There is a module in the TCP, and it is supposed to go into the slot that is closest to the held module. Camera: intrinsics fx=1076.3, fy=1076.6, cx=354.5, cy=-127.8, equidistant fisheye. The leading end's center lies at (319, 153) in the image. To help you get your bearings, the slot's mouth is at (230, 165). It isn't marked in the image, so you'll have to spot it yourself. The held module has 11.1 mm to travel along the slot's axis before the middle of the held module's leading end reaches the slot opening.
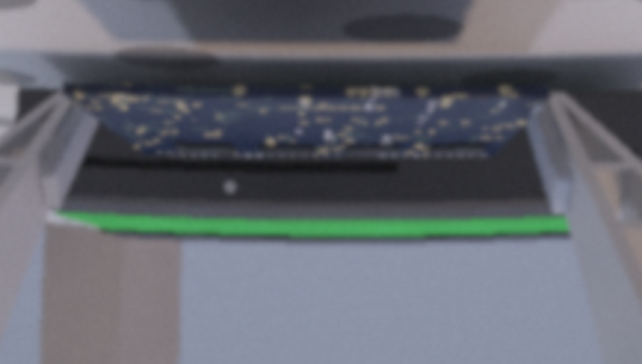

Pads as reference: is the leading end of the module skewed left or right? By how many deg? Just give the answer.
0.0°
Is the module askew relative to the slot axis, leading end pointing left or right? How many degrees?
Right, 0.4°
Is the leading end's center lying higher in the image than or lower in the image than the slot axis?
Higher
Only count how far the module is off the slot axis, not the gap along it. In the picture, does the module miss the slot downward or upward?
It misses upward in the picture.
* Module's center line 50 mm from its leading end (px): (307, 106)
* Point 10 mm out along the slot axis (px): (225, 159)
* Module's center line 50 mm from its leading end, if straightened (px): (309, 106)
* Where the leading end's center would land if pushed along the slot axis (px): (320, 160)
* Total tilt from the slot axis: 0.4°
